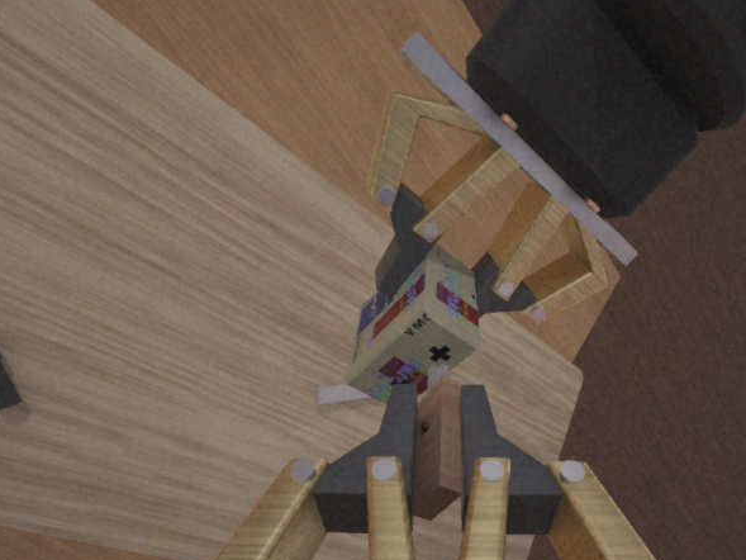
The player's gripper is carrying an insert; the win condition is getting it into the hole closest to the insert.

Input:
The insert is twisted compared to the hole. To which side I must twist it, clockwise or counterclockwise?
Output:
Clockwise
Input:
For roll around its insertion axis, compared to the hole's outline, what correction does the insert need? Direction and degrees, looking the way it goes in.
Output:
Clockwise 10°
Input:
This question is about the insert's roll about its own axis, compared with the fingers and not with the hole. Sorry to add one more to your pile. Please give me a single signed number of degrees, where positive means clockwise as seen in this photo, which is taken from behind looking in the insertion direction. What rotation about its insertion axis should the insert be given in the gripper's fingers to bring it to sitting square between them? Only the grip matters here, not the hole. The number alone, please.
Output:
-30
